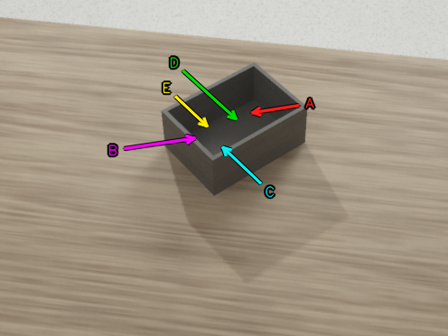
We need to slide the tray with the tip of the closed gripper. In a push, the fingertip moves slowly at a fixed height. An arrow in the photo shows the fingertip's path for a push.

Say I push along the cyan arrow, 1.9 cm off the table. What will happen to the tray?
It slides, and turns clockwise by about 30° (seen from above).
